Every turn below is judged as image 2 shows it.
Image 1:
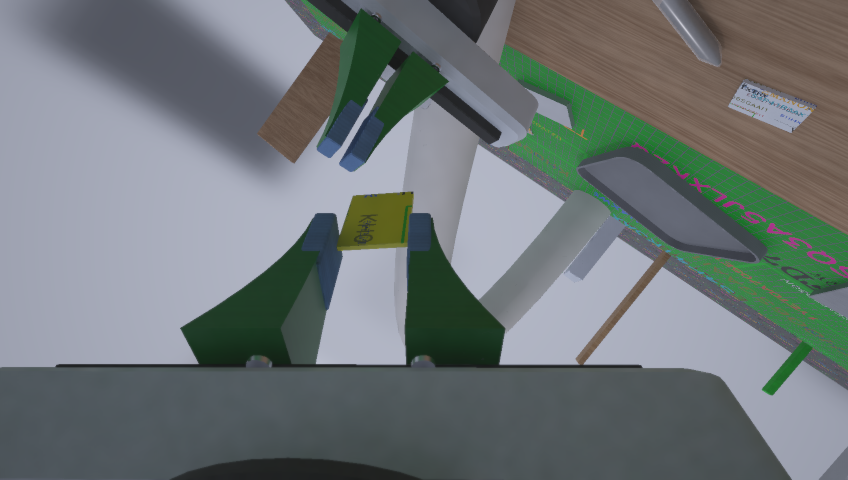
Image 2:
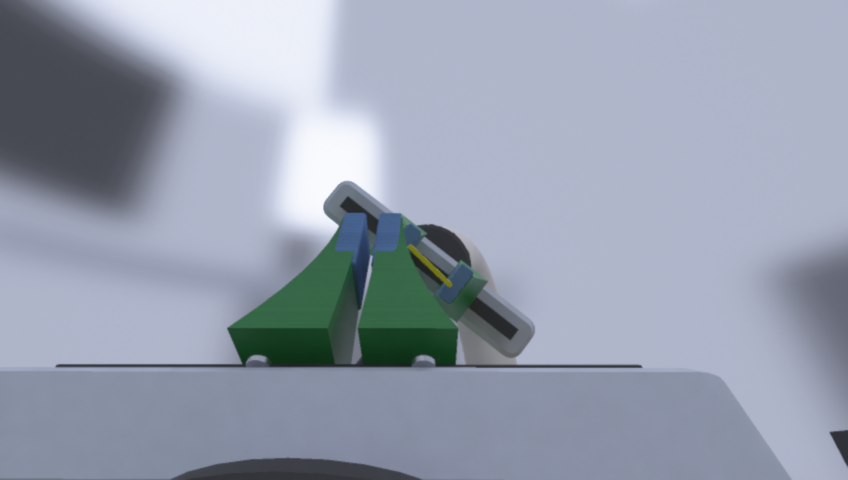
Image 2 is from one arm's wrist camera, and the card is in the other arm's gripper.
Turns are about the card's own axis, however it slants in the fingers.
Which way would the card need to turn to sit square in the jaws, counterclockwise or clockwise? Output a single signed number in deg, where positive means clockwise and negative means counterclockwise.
-6

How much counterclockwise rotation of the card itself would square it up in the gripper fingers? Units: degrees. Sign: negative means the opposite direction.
+6

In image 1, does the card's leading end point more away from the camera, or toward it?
away
